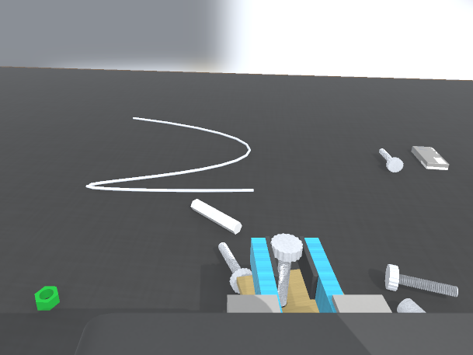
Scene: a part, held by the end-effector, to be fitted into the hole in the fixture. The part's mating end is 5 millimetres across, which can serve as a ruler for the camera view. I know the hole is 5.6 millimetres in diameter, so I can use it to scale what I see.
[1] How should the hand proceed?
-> It's lined up and straight, so slide it straight in.
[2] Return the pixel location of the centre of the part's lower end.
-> [280, 301]
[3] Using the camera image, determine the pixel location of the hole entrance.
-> [280, 302]
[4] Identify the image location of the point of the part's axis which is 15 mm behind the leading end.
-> [283, 273]
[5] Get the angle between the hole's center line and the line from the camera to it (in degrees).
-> 44.6
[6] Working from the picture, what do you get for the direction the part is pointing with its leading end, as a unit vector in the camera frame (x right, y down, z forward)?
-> [-0.01, 0.93, 0.38]
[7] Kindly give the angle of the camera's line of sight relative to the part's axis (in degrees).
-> 44.8
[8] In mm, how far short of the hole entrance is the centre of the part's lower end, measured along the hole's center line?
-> 0.2 mm
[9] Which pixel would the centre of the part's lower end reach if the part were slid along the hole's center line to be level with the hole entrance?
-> [280, 302]
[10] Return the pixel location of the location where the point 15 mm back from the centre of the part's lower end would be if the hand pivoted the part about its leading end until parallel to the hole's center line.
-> [283, 273]
